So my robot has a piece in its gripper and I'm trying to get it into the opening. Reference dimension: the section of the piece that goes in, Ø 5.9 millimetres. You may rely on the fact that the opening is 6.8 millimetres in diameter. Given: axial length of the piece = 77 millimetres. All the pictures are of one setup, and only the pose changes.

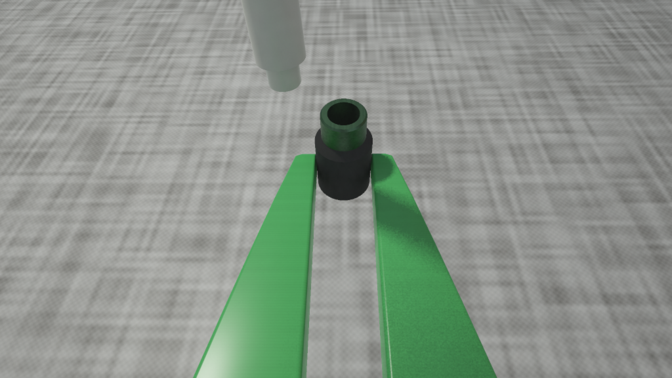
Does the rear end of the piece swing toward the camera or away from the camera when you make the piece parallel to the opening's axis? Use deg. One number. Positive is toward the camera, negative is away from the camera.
7
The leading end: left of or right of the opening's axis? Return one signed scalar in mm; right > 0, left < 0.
-10.7
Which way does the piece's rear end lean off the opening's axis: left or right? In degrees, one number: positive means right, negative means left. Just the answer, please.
-2
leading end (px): (285, 82)
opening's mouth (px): (343, 113)
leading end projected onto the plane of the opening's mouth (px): (291, 125)
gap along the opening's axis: 10.7 mm

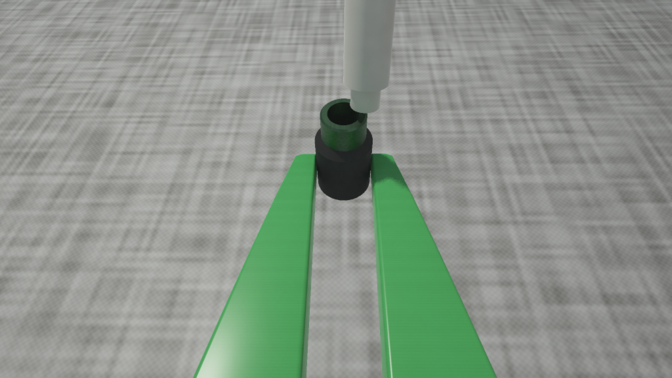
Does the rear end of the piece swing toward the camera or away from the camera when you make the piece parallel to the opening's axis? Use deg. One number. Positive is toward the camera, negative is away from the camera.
17
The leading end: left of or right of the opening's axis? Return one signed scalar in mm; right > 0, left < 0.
4.3
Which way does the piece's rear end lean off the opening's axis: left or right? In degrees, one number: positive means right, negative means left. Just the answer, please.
0
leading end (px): (365, 106)
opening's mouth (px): (343, 113)
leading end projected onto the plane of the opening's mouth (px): (364, 114)
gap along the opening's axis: 2.2 mm

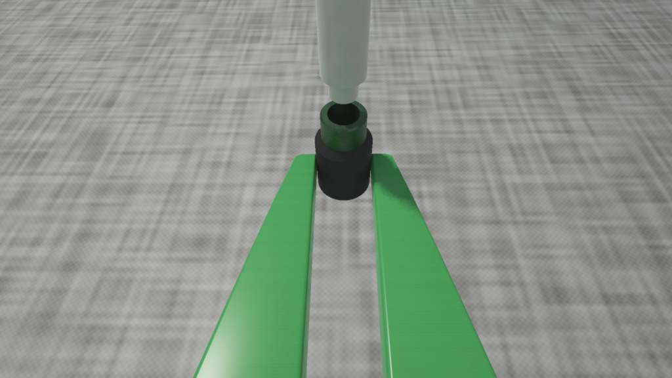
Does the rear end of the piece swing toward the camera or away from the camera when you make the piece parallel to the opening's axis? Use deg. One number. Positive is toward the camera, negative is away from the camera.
0
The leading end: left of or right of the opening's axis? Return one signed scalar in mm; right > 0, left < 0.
0.0
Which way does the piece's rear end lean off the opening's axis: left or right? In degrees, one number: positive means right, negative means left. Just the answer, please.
0
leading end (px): (343, 94)
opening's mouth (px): (343, 113)
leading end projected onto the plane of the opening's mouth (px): (343, 113)
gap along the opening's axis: 5.2 mm

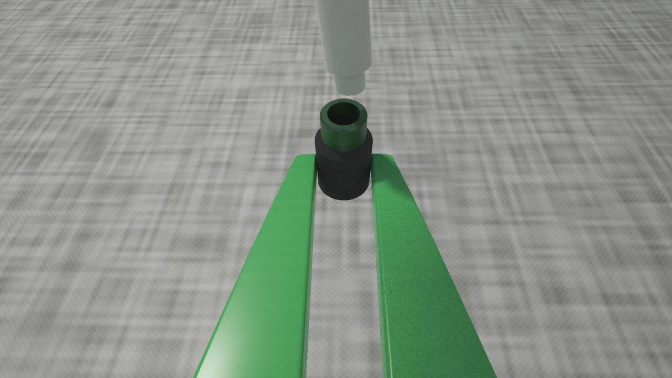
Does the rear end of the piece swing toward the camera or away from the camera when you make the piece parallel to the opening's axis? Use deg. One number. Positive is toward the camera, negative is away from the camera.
8
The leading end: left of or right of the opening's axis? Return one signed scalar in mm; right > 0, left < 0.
1.4
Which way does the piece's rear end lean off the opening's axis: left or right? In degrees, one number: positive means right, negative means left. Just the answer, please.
-5
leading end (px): (350, 87)
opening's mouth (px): (343, 113)
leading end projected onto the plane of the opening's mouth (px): (350, 111)
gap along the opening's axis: 6.2 mm

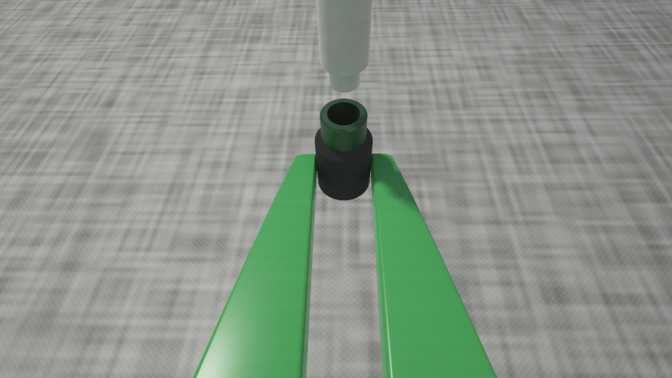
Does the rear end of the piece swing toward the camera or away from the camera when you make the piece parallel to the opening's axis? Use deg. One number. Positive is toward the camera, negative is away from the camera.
0
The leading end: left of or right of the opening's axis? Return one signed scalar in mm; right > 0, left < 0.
0.2
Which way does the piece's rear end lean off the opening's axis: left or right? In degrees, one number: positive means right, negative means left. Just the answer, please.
0
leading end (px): (344, 82)
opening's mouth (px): (343, 113)
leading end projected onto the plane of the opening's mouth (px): (344, 113)
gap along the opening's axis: 8.0 mm

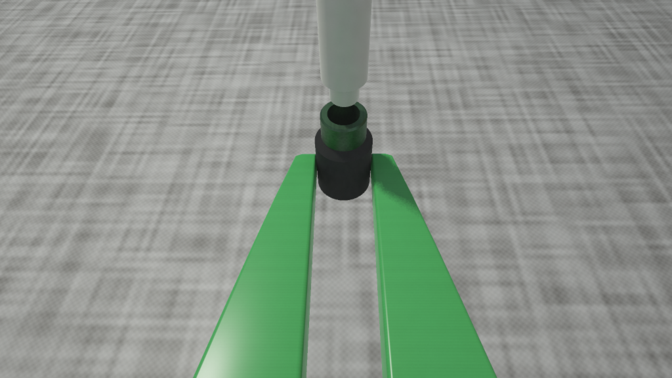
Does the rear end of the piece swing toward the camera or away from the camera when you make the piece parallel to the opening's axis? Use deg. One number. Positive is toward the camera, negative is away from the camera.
0
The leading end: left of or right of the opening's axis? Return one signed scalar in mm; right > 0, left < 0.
0.1
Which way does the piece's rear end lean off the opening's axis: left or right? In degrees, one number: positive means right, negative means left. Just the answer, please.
0
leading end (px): (344, 96)
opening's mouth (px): (343, 113)
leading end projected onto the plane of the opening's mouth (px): (344, 113)
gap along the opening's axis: 4.4 mm
